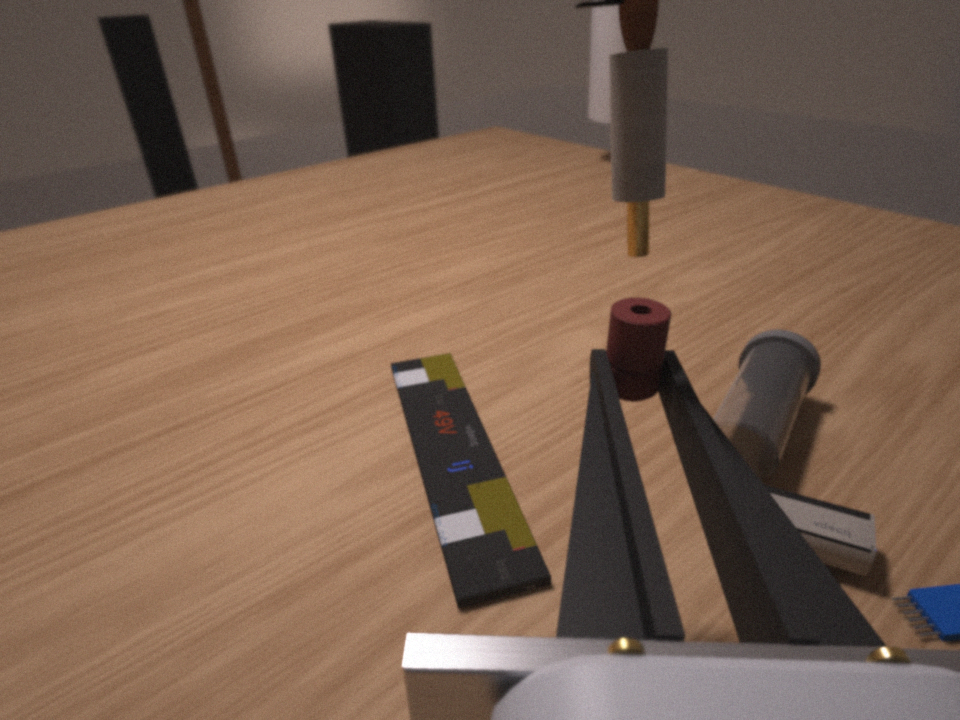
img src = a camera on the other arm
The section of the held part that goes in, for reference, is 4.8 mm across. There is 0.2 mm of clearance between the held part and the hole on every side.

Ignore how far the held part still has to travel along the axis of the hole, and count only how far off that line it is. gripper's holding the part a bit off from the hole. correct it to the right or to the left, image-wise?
to the right

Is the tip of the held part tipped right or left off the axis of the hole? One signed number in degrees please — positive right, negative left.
7

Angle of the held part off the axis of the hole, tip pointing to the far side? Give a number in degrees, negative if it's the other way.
-7

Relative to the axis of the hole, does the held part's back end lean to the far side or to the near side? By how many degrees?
far side, 7 degrees

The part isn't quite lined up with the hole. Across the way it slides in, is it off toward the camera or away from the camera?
toward

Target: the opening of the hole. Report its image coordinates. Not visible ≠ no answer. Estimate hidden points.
(641, 309)

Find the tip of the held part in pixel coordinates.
(638, 254)

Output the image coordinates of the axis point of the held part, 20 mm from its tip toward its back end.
(638, 162)

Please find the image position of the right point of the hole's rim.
(652, 310)

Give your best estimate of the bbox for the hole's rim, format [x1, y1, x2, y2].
[630, 304, 652, 314]

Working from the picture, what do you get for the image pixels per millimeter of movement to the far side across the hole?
1.8

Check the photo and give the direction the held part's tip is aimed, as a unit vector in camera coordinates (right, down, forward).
[0.10, 0.92, 0.39]

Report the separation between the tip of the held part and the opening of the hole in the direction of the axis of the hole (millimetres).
17.0 mm

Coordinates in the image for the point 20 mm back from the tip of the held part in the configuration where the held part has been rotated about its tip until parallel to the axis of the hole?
(650, 164)

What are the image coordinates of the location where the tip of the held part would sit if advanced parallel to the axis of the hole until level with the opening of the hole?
(629, 320)

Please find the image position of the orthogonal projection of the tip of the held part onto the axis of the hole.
(650, 245)
